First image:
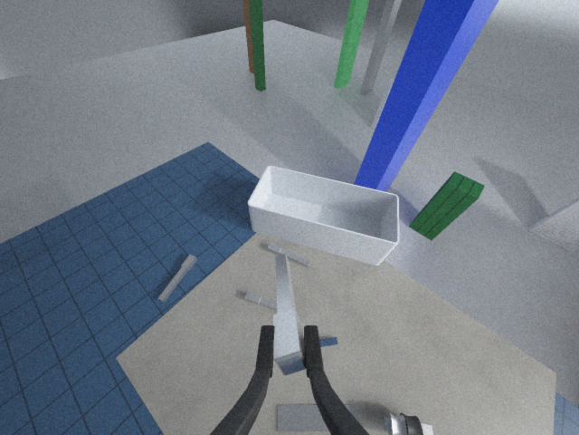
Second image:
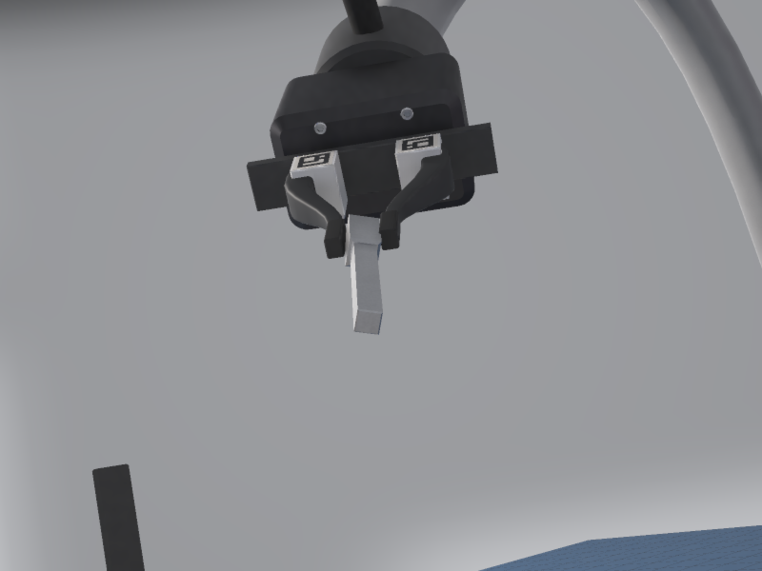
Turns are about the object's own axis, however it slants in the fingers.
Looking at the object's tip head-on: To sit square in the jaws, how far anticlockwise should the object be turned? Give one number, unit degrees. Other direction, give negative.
20

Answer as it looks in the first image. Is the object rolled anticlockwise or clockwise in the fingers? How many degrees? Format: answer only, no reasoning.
Anticlockwise, 20°

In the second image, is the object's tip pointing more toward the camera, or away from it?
Toward
